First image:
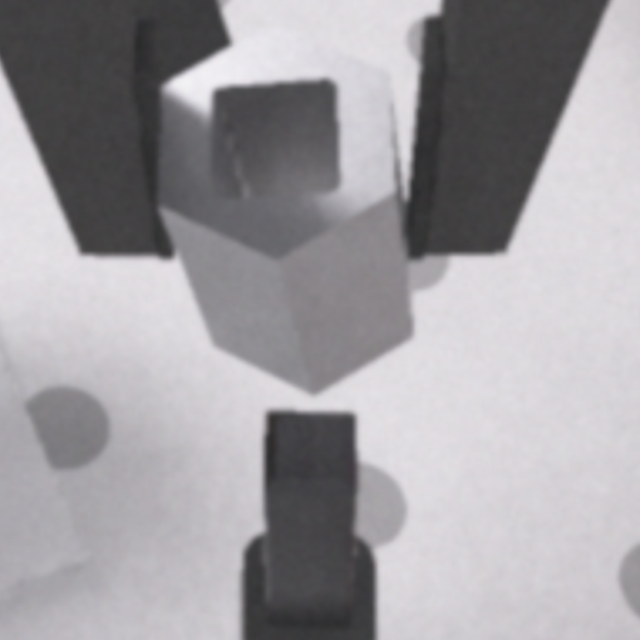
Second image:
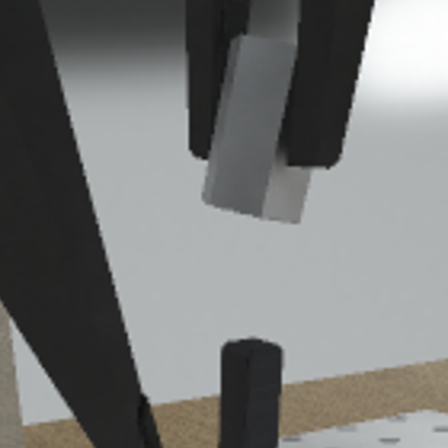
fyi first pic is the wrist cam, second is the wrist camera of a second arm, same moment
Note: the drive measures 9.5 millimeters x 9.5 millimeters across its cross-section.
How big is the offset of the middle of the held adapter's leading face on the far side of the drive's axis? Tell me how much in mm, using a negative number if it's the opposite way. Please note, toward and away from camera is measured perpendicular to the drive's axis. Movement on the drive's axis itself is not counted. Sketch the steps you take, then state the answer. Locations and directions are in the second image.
The second image: leading end at (249,212), drive at (252,342)
The first image: leading end at (311,290), drive at (310,446)
Let g be the gap along the axis, d the offset away from the second image's camera, and s the offset to the right in the second image
s ≈ -1.9 mm
In the second image it looks 24.9 mm out along the axis: 0.97 g + 0.23 d = 24.9
In the first image it looks 0.0 mm across the axis (right is positive): 0.76 d - 0.65 s = 0.0
Solving: g = 26.1 mm, d = -1.6 mm
Answer: -1.6
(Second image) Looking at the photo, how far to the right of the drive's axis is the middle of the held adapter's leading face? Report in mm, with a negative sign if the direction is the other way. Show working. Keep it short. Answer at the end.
Leading end at (249,212), drive at (252,342)
Gap along the axis ≈ 26.0 mm
Pushed straight on, it lands at (243,344)
Its miss has a component of 9.1 px to the left
Scale that way ≈ 4.88 px/mm
Offset = 9.1 / 4.88 = 1.9 mm
Answer: -1.9
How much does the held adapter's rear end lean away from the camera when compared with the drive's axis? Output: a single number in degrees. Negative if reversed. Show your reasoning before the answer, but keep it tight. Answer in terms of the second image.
If it were straight, the held adapter would be seen about 85° from end-on
It's seen about 86° from end-on
Its rear end leans 86 - 85 = 1° further from the camera, so its leading end points nearer to the camera
Answer: 1
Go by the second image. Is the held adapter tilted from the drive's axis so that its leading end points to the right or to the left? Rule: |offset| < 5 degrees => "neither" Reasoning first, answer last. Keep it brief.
Leading end at (249,212)
20 mm back along its center line: (272,102)
If it were straight, that would be at (254,99)
The difference has a component of 18.5 px to the right
At about 5.43 px/mm, that's 18.5 / 5.43 = 3.4 mm
Its rear end leans asin(3.4 / 20) = 10° that way, so its leading end points to the left
Answer: left
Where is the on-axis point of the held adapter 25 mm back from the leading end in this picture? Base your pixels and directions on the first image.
(280,162)
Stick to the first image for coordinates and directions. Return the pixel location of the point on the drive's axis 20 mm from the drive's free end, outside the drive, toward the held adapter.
(311,347)
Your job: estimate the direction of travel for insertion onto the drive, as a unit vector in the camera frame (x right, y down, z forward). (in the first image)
[0.09, 0.59, 0.80]
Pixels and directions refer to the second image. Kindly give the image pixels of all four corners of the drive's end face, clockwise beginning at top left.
(225,341), (254,336), (279,344), (250,349)
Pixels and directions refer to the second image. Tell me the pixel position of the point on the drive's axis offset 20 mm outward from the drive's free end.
(257,243)
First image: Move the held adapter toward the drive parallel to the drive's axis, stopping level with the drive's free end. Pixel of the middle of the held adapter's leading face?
(310,424)
